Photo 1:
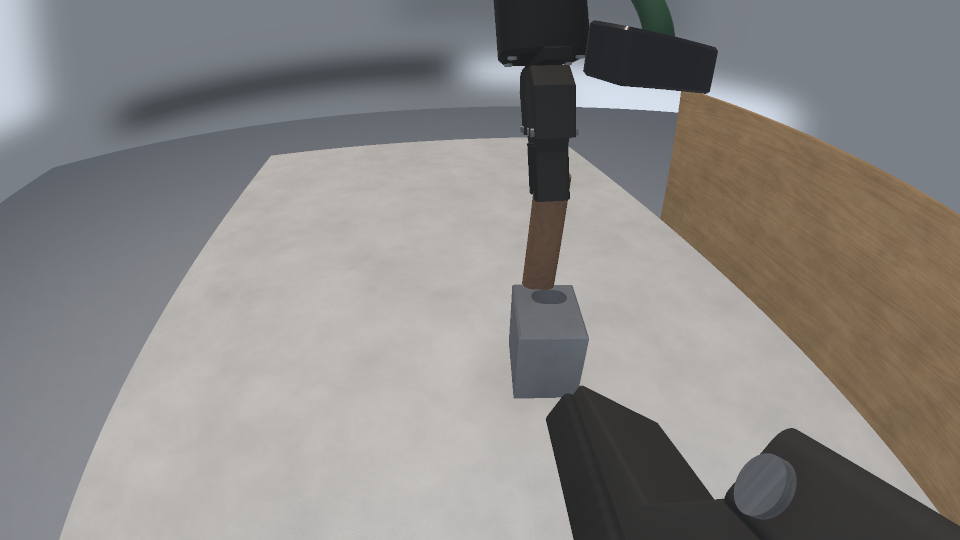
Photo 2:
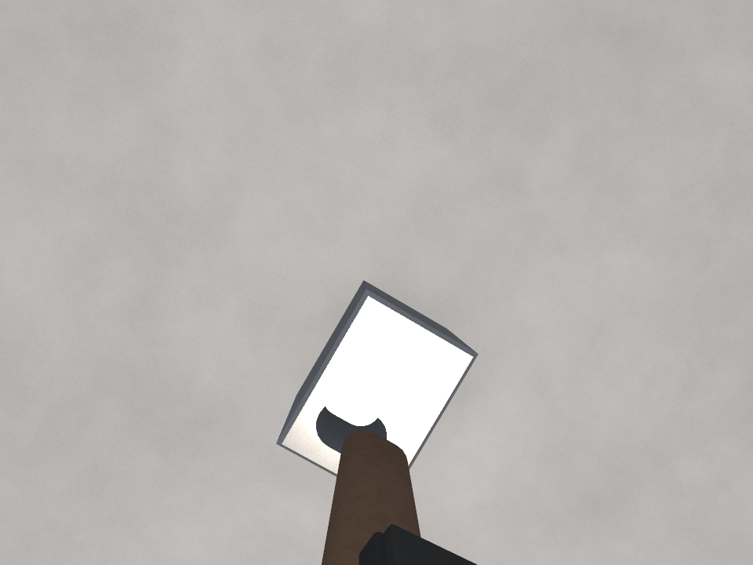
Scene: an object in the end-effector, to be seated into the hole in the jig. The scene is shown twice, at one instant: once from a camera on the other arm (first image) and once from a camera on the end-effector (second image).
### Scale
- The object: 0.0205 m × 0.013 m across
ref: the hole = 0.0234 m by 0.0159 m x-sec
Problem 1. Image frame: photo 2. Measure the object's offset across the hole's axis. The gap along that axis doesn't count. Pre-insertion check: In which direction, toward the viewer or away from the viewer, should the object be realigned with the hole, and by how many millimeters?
Toward the viewer, 4.5 mm
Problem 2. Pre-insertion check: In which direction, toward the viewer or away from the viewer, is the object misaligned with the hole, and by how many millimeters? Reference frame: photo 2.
Away from the viewer, 4.5 mm
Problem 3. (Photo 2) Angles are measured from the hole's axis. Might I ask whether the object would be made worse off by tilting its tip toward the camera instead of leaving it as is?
No
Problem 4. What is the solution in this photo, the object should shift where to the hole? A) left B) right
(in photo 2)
A
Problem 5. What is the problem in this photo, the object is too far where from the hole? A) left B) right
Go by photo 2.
B
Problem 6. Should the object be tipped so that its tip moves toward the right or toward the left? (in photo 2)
Its tip should move toward the left.
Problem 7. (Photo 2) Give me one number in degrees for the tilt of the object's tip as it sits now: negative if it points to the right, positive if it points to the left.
-2°
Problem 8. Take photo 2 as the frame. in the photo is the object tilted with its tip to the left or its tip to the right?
right
